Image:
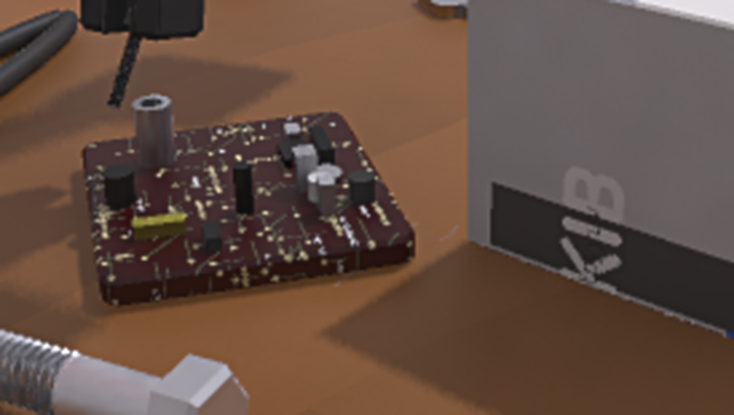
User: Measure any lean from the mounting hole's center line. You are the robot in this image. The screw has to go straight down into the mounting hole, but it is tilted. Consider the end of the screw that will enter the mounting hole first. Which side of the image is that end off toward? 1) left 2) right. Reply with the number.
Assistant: 1
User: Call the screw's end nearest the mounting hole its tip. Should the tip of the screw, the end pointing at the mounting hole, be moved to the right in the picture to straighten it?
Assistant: Yes
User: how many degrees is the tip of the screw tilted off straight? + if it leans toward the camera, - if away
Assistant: +26°
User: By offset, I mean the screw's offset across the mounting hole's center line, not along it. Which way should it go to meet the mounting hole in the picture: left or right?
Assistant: Right
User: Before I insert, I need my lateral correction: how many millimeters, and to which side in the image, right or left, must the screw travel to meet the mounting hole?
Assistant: 7.1 mm, right
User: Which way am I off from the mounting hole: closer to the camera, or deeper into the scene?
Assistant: Closer to the camera.
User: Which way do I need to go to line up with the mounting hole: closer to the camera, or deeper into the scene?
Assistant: Deeper into the scene.
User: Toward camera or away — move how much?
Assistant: 2.7 mm away from the camera.
